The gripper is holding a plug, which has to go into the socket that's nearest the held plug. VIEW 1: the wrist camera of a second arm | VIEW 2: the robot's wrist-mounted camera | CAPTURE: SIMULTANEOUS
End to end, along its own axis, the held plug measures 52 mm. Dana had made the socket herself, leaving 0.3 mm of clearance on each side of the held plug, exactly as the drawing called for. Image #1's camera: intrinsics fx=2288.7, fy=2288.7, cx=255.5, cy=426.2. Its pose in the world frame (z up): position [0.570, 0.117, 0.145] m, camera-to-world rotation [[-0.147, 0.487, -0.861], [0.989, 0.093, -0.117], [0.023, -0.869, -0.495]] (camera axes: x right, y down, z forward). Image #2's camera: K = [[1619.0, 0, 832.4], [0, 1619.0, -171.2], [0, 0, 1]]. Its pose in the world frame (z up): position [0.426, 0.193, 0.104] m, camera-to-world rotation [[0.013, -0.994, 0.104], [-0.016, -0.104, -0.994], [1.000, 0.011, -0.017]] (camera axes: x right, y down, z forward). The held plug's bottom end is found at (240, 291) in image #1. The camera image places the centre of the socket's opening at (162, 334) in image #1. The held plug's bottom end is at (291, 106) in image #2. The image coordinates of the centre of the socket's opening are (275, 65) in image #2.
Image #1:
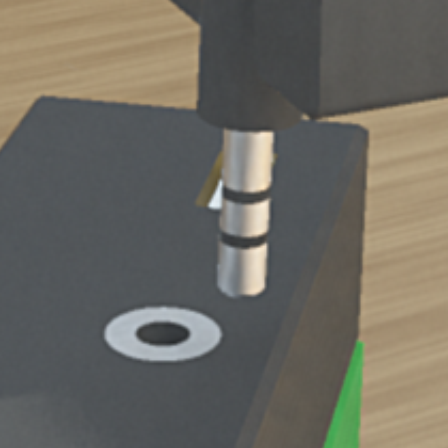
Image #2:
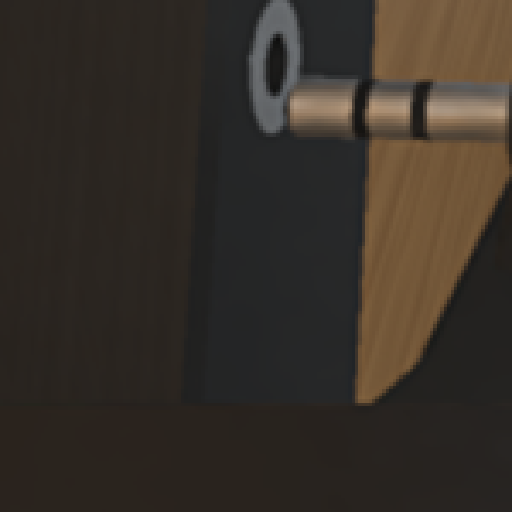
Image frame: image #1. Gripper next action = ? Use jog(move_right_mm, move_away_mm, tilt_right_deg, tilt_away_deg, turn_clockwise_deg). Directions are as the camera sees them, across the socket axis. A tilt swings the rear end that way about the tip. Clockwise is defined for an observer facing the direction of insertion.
jog(-5.7, -1.3, -1, -1, 0)

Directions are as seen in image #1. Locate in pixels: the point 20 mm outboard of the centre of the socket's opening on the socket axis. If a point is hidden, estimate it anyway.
(163, 79)

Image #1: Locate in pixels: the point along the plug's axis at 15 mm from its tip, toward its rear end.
(250, 99)

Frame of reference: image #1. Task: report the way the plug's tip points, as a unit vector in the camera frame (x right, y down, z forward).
[-0.05, 0.88, 0.48]

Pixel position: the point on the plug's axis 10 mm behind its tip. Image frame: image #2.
(456, 111)

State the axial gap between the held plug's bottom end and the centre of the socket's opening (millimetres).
3.0

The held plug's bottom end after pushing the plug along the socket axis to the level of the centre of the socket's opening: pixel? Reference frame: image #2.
(241, 105)

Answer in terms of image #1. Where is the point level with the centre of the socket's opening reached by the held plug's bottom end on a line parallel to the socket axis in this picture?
(239, 327)
